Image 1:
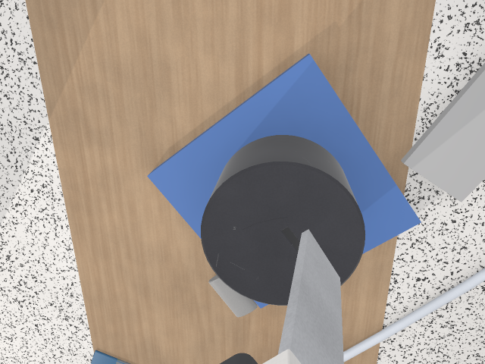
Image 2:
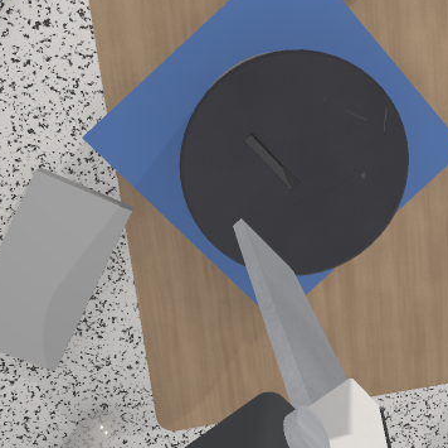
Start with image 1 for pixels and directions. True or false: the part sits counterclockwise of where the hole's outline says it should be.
False.

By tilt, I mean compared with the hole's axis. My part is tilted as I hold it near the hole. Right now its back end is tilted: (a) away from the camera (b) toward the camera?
b

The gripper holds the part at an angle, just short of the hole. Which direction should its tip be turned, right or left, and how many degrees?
Left, 5.9 degrees

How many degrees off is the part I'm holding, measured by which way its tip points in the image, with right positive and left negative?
5.9°

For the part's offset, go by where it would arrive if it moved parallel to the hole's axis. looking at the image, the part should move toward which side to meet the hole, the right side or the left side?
the left side

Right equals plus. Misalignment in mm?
10 mm

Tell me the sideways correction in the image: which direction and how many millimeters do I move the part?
Left, 10 mm

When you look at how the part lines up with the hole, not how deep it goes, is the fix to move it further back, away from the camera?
Yes
